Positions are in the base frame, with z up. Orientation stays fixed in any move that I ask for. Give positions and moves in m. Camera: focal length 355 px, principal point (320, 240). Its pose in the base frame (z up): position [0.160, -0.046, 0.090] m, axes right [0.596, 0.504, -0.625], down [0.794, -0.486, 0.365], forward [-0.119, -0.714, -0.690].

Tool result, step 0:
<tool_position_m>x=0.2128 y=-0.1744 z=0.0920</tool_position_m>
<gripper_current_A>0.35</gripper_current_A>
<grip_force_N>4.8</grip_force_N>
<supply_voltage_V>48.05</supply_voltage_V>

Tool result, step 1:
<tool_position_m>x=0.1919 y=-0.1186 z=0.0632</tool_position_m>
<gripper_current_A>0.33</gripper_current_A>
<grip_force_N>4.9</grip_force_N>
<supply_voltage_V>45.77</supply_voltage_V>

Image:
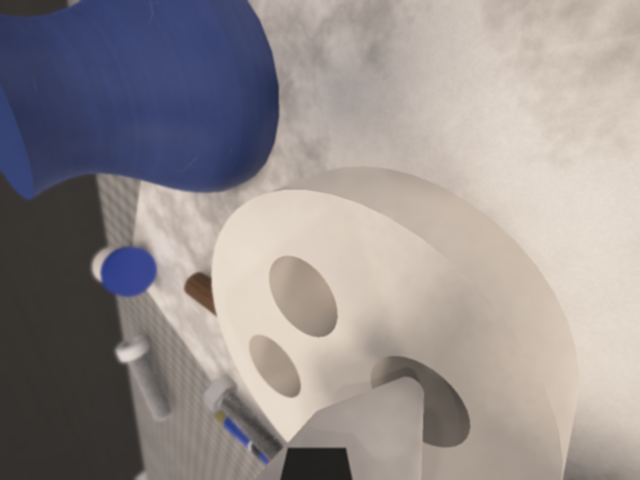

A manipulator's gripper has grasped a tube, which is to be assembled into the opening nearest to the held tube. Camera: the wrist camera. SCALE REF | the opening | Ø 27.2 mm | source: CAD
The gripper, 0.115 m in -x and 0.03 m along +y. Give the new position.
x=0.0769 y=-0.0886 z=0.0632

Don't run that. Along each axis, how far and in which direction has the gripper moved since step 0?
x=-0.0209 y=0.0558 z=-0.0288

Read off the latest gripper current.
0.33 A

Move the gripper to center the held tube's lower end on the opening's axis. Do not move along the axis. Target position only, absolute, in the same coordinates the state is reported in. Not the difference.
x=0.1958 y=-0.1206 z=0.0632
